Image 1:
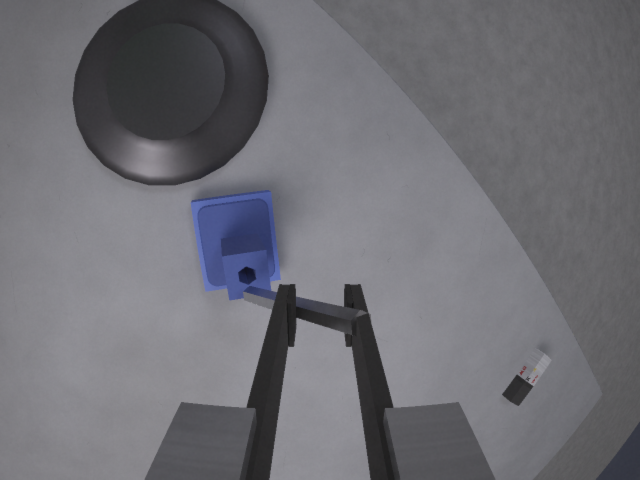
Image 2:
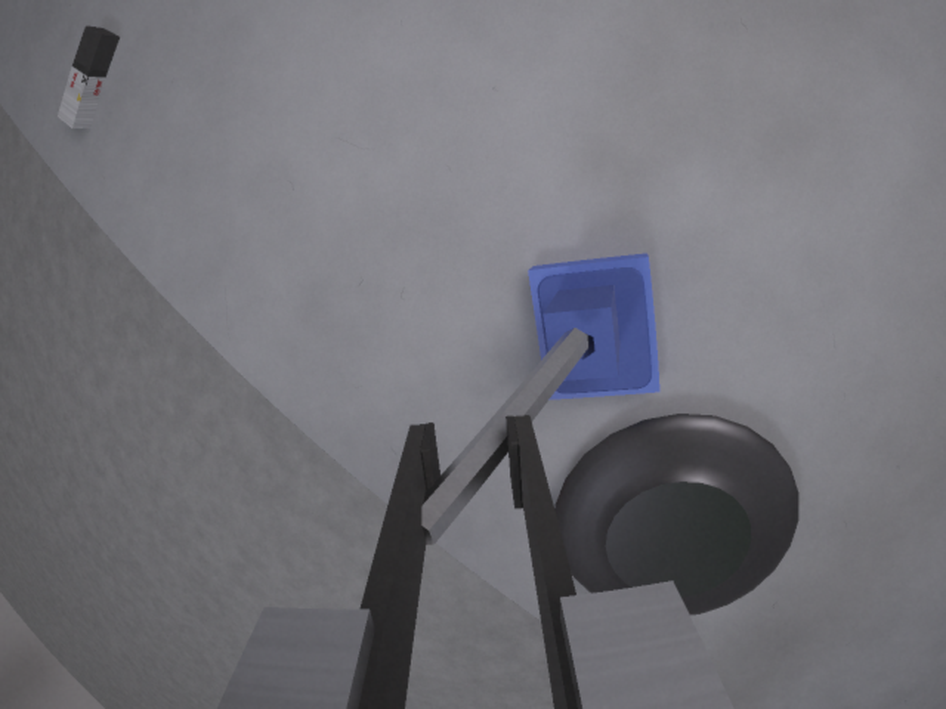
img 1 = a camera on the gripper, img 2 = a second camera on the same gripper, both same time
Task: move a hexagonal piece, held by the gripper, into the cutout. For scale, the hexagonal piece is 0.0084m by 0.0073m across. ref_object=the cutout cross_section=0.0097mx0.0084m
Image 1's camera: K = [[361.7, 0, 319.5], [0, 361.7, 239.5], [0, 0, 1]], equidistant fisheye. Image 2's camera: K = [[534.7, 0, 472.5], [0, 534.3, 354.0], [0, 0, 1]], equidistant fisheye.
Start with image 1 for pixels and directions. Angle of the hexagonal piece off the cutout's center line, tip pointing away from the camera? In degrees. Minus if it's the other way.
10
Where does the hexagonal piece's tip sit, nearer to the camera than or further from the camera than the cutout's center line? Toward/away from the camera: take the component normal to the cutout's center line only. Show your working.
Image 1: tip at [250, 294], cutout at [247, 275]
Image 2: tip at [576, 339], cutout at [581, 345]
Let g be the gap along the axis, d the offset away from image 1's camera, and s the offset to the right in image 1
s ≈ -0.8 mm
In image 1 it looks 8.9 mm out along the axis: 0.33 g + 0.94 d + 0.01 s = 8.9
In image 2 it looks -1.2 mm out along the axis: 0.3 g - 0.84 d + 0.45 s = -1.2
Solving: g = 12.0 mm, d = 5.3 mm
Answer: further
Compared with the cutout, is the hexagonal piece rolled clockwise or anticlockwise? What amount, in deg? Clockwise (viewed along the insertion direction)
clockwise, 3°
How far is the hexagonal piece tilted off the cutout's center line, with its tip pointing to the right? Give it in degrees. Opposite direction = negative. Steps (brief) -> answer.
Tip at [250, 294]
50 mm back along its center line: [305, 309]
If it were straight, that would be at [265, 347]
The difference has a component of 49.1 px to the right
At about 2.9 px/mm, that's 49.1 / 2.9 = 16.9 mm
Its rear end leans asin(16.9 / 50) = 20° that way, so its tip points to the left
Answer: -20
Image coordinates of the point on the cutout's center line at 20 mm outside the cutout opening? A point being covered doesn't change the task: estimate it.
[251, 290]
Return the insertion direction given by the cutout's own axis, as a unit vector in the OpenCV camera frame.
[-0.28, -0.23, 0.93]
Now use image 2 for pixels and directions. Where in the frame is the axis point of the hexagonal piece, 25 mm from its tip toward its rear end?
[540, 384]
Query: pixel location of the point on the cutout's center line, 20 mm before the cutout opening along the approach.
[575, 365]
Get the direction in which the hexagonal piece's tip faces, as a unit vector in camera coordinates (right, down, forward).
[0.52, -0.49, 0.69]
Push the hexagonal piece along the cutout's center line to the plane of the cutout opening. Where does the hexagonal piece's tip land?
[580, 329]
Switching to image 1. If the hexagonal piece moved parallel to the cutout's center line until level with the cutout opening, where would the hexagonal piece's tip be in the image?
[248, 285]
